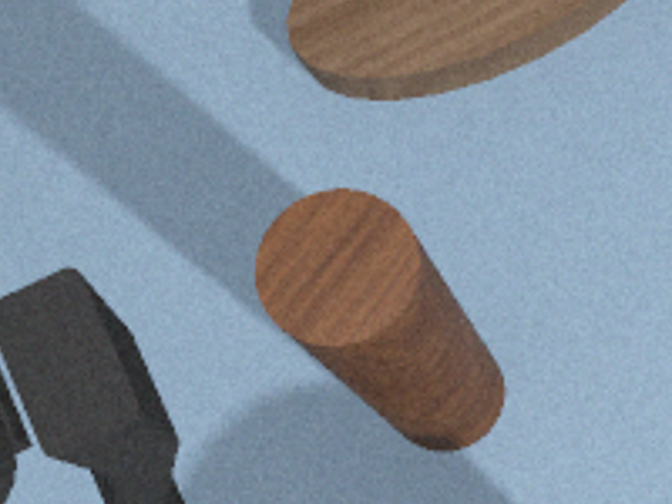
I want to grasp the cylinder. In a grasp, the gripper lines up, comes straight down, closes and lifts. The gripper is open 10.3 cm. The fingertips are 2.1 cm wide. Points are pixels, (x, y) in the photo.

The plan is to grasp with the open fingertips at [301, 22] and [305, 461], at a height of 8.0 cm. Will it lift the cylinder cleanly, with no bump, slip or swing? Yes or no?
No
